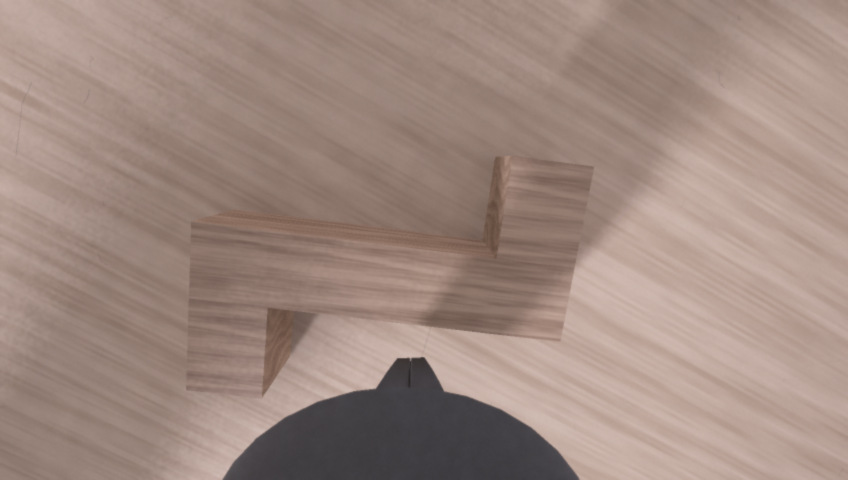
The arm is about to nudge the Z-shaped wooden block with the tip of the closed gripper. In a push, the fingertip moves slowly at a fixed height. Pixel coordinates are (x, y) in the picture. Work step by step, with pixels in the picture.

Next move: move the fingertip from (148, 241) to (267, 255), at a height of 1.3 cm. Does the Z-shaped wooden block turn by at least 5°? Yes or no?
Center of mass: (385, 270)
The line of the push goes through the center of mass.
That leaves almost no lever to turn it.
Answer: No
